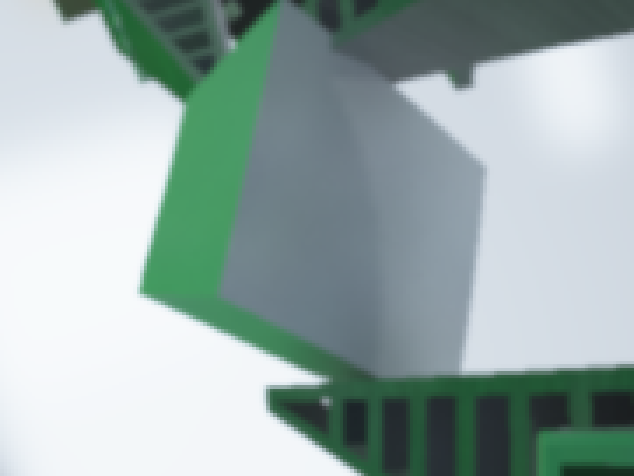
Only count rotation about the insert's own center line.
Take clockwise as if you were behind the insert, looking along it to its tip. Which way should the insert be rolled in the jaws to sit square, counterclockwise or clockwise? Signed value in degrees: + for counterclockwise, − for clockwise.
+17.5
